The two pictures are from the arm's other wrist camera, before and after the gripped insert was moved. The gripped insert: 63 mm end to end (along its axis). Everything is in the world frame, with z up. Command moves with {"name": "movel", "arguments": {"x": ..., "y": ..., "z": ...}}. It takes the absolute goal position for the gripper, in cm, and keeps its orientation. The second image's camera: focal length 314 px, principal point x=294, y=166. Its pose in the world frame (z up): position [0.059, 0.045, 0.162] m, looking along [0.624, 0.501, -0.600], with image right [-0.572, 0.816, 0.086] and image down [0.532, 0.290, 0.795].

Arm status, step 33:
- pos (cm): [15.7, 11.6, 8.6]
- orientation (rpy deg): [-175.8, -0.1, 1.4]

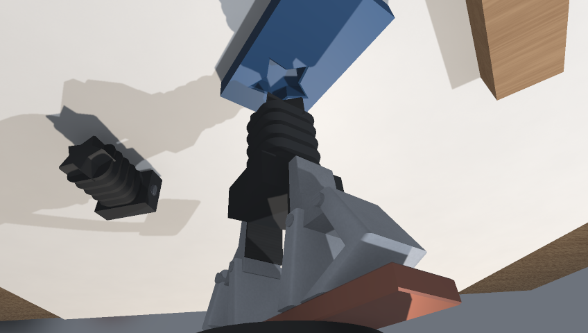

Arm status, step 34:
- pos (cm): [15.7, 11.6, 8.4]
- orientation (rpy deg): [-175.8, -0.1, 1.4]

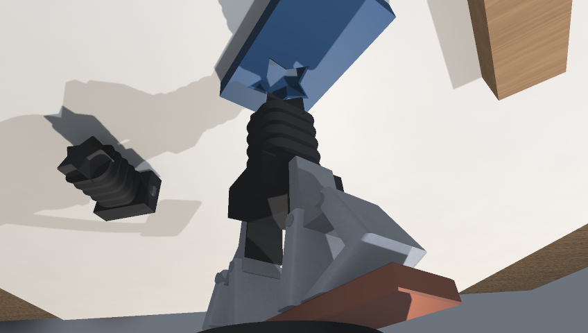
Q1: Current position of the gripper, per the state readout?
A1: [15.7, 11.6, 8.4]
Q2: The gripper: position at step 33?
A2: [15.7, 11.6, 8.6]
